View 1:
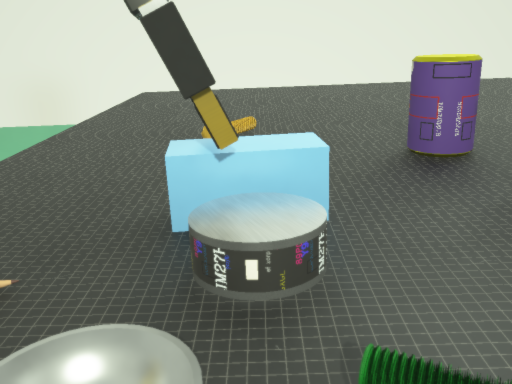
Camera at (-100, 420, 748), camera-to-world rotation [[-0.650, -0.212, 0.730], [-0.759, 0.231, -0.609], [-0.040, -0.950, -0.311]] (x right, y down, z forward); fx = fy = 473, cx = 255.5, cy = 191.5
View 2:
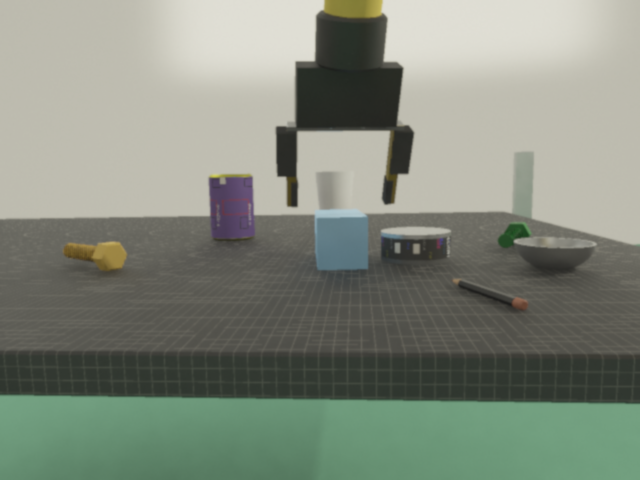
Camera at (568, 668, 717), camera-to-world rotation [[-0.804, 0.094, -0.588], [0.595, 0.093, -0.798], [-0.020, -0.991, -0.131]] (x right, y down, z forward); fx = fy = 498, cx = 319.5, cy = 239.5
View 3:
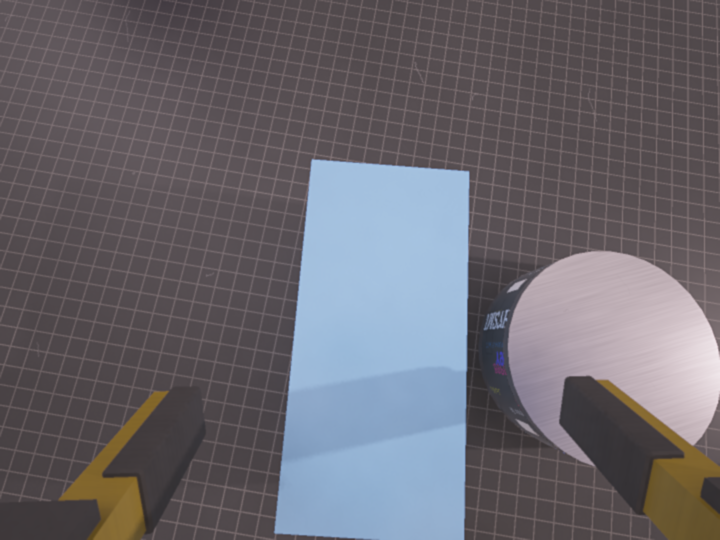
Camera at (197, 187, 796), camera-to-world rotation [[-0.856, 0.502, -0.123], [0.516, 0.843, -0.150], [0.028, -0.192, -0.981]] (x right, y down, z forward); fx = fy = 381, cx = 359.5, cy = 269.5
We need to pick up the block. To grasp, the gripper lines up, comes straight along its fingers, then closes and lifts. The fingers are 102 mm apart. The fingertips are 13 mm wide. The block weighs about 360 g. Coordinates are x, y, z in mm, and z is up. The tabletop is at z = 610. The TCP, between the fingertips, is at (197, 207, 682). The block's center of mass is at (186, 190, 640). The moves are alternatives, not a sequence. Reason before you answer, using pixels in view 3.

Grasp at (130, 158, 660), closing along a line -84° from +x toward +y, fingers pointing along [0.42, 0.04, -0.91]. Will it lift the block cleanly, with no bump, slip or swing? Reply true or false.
Open fingertips: (380, 89) and (549, 292)
Their height above the table: 50 mm
Way in: clear.
The fingers overlap it by 8 mm from their tips.
They meet a corner or a slope.
That's too steep for friction to hold.
Answer: false

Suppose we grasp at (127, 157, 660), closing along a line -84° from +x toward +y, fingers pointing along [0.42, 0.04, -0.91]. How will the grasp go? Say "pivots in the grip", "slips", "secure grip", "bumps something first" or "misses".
Open fingertips: (384, 84) and (553, 285)
Their height above the table: 50 mm
Way in: clear.
The fingers overlap it by 7 mm from their tips.
They meet a corner or a slope.
That's too steep for friction to hold.
Answer: slips

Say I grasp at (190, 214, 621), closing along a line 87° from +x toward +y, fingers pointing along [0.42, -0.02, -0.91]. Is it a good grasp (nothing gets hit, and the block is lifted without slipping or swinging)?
Open fingertips: (340, 287) and (451, 498)
Their height above the table: 11 mm
Way in: a finger hits the block at (413, 223).
Answer: No.

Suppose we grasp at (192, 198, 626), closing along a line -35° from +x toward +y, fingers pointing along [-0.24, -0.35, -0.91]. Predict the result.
Open fingertips: (253, 353) and (487, 369)
Their height above the table: 16 mm
Way in: a finger hits the can at (529, 416).
Answer: A finger hits the can on the way in.

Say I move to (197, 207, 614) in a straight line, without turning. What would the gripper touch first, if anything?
Path of the gripper's tip: (385, 405) to (371, 382)
Height above the table: 72 mm to 4 mm
After 34 mm, a finger hits the can at (527, 404).
Answer: The can
